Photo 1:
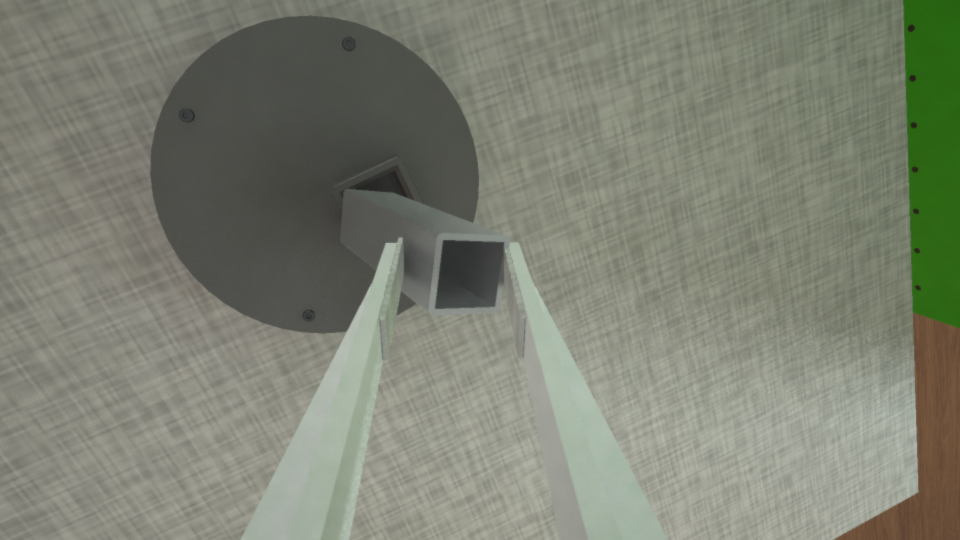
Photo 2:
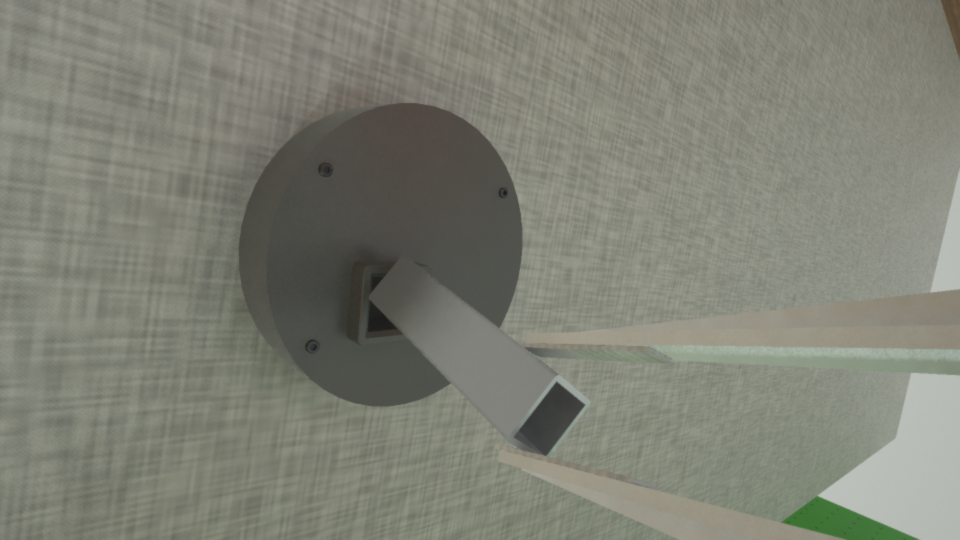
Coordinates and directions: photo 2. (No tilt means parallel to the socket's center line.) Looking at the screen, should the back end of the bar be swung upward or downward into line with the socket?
upward
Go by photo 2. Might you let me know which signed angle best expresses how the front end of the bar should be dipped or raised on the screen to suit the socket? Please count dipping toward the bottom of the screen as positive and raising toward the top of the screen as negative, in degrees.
+13°
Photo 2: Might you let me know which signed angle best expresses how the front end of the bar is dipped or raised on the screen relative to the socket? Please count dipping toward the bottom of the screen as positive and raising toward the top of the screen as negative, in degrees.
-13°
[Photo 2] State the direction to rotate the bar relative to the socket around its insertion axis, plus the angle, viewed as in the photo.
counterclockwise, 32°
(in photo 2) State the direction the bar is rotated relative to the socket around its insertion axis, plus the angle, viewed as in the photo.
clockwise, 32°
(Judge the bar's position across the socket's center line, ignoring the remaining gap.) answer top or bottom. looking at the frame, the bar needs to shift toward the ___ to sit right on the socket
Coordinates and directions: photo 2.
bottom
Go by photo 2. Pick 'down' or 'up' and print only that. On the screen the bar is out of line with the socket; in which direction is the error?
up
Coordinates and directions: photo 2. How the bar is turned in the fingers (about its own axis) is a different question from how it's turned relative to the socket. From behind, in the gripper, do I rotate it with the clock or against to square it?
against
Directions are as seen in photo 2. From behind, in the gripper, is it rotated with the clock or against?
with
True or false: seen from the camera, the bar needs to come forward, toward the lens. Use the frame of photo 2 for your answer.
False
